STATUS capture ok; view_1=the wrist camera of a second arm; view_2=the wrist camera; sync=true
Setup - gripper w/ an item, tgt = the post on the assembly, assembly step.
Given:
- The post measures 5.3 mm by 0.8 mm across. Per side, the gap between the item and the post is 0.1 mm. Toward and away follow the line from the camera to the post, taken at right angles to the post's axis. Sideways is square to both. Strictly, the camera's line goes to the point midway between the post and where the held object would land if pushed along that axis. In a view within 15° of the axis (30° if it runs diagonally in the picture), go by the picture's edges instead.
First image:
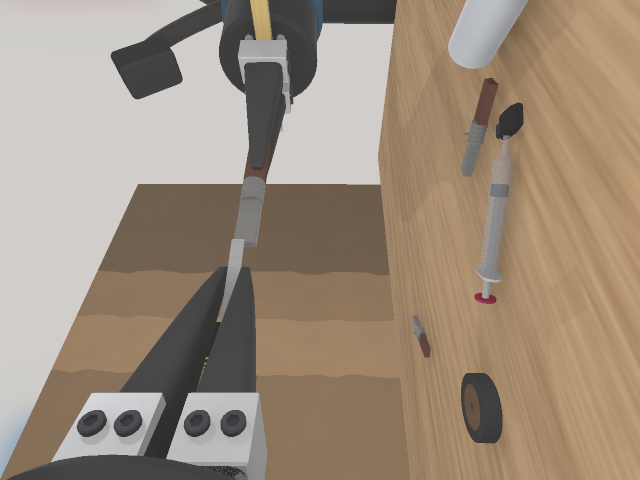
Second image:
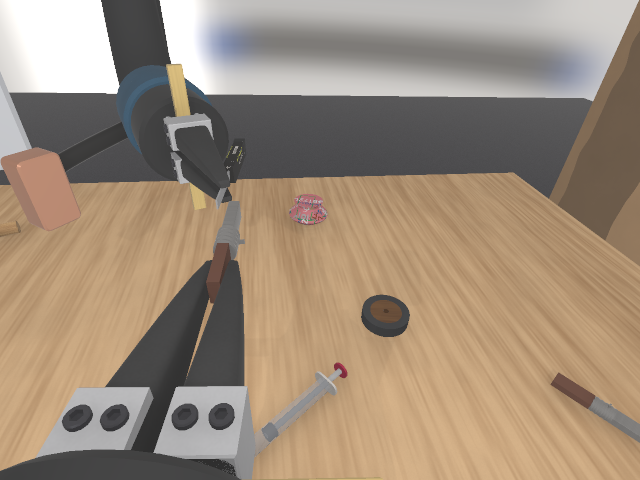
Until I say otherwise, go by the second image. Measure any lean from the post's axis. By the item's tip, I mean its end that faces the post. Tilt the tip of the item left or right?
Right
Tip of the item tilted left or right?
Left
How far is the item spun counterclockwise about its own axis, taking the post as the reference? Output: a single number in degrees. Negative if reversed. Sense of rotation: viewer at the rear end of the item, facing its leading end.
0
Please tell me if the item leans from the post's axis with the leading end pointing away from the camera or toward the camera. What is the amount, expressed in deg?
toward, 1 degree
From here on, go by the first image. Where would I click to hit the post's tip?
[238, 239]
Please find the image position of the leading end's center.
[245, 244]
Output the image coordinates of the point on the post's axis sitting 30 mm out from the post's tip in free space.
[245, 184]
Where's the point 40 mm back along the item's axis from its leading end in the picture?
[255, 177]
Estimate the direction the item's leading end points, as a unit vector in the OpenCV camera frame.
[-0.02, 0.85, -0.53]
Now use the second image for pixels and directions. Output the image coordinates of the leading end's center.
[235, 209]
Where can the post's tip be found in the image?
[216, 204]
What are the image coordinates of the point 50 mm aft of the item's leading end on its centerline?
[219, 273]
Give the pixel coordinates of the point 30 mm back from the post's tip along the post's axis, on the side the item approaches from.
[203, 237]
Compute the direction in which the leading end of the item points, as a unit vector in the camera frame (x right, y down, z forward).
[-0.06, -0.57, 0.82]
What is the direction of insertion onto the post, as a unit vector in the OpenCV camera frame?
[-0.04, -0.55, 0.83]
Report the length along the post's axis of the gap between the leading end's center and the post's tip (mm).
3.0 mm
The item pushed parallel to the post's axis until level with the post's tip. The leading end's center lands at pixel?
[236, 206]
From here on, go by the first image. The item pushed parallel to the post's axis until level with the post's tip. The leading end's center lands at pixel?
[244, 250]
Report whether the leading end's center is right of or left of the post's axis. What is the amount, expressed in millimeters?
right, 3.2 mm
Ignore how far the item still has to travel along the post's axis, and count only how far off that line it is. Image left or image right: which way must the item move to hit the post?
Image left
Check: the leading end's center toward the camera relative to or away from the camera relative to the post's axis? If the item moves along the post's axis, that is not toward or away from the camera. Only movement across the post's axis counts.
away
